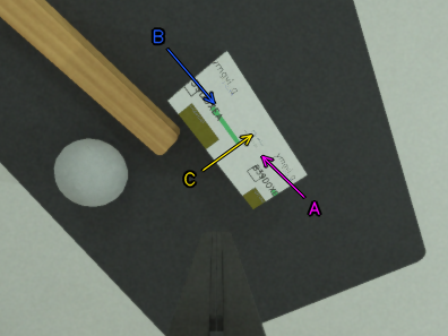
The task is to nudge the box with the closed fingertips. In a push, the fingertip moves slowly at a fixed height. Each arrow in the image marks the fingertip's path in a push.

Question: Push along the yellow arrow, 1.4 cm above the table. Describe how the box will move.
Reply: It slides, and turns counterclockwise by about 35° (seen from above).
